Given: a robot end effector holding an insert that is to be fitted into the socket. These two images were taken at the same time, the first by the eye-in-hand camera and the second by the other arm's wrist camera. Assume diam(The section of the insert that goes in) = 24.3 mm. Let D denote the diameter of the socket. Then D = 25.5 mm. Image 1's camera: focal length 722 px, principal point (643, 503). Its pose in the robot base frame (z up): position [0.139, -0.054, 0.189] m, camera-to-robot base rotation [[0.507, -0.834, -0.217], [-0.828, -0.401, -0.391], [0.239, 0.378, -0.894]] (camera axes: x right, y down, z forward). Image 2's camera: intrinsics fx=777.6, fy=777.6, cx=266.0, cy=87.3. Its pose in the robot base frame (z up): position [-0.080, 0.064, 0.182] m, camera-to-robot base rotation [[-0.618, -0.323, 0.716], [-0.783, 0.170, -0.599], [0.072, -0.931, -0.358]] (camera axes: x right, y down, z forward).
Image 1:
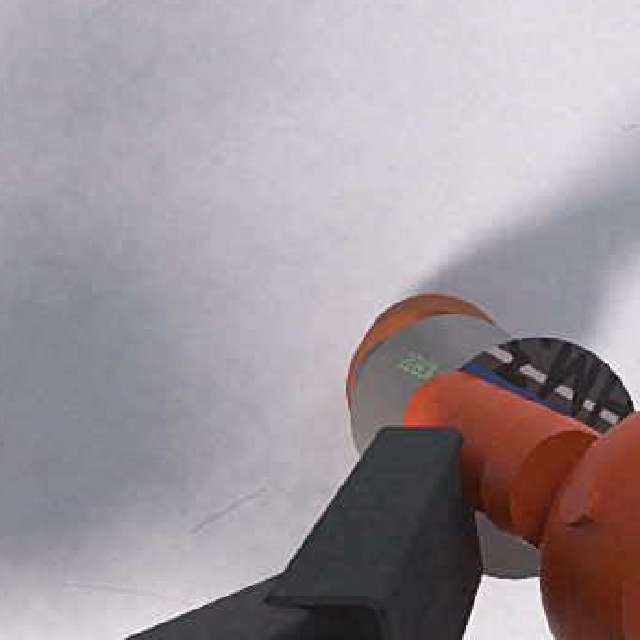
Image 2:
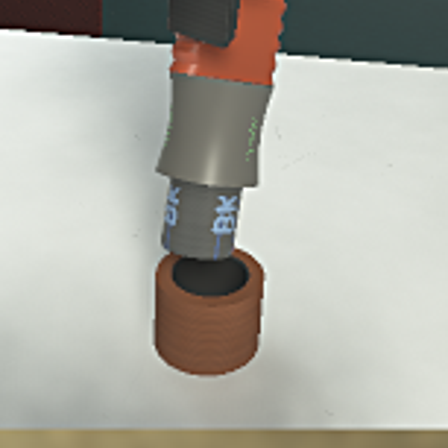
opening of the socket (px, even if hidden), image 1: (436, 396)
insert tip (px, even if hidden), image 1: (412, 391)
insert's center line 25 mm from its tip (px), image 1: (455, 416)
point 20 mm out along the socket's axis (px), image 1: (434, 421)
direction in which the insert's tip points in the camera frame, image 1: [-0.55, -0.30, 0.78]
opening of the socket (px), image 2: (210, 273)
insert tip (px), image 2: (196, 249)
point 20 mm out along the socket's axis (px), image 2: (213, 221)
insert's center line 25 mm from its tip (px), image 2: (207, 175)
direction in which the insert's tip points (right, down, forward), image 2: [-0.15, 0.99, 0.03]
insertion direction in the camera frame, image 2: [-0.07, 0.93, 0.36]
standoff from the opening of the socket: 10.7 mm
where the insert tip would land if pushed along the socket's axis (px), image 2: (195, 276)
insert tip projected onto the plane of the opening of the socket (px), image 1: (415, 379)
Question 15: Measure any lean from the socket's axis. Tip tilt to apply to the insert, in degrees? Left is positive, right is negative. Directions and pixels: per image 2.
-6°
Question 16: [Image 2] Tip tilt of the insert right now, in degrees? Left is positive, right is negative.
+6°
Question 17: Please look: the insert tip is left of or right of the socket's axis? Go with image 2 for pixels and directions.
left
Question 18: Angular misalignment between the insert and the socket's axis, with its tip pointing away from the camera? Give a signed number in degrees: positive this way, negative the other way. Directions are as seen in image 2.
-19
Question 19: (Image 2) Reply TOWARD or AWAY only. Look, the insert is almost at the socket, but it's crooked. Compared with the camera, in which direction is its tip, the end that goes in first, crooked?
TOWARD
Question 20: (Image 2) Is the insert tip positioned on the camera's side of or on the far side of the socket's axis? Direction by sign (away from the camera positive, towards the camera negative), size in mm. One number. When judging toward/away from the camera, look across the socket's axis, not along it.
-2.2
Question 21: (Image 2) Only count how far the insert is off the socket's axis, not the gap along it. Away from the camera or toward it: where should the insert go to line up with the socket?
Away from it
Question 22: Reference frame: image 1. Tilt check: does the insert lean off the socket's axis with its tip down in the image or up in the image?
down
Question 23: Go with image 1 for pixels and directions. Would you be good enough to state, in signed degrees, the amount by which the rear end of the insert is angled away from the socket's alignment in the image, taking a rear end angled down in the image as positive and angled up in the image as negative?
-2°
